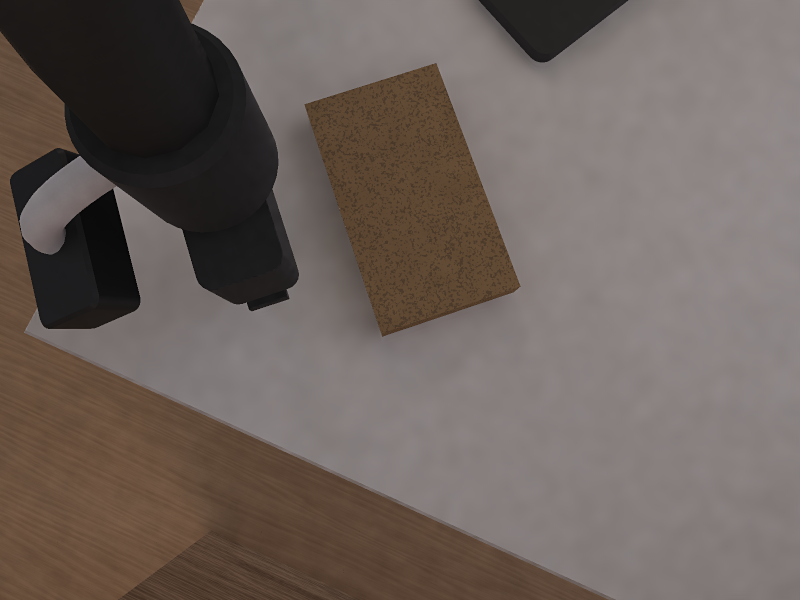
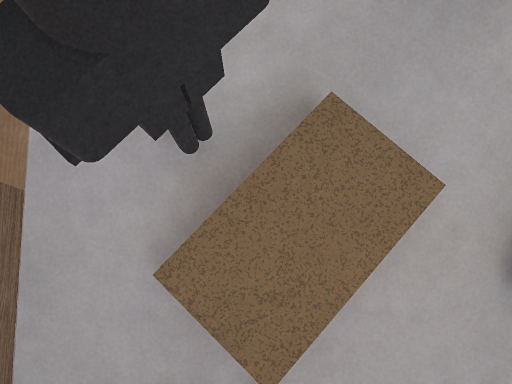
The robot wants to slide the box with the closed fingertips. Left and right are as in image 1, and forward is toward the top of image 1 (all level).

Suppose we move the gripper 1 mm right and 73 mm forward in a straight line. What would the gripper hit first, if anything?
Nothing
